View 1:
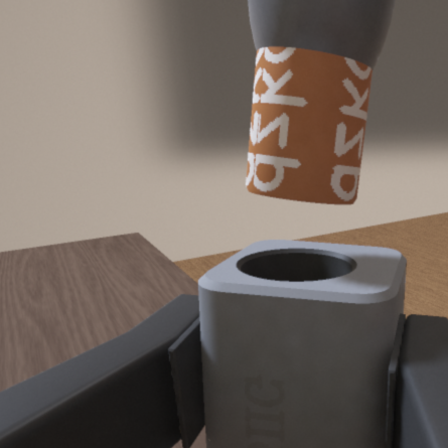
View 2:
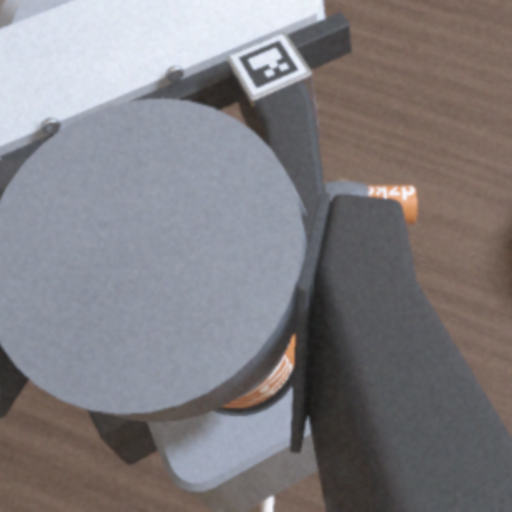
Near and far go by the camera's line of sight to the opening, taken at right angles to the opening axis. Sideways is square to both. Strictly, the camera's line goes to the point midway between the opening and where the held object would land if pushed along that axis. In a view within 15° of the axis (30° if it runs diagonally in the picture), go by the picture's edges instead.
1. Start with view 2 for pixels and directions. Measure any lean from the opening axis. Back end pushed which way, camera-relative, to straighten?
Away from the camera.
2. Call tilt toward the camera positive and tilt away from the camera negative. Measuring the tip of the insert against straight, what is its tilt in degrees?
-6°
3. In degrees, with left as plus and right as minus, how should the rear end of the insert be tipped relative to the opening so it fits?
-4°
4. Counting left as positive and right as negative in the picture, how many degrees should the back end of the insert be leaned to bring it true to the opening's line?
-4°
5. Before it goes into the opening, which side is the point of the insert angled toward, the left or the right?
It's angled toward the right.
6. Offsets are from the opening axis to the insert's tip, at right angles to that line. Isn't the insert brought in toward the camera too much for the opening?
Yes
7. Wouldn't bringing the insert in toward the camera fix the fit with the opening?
No
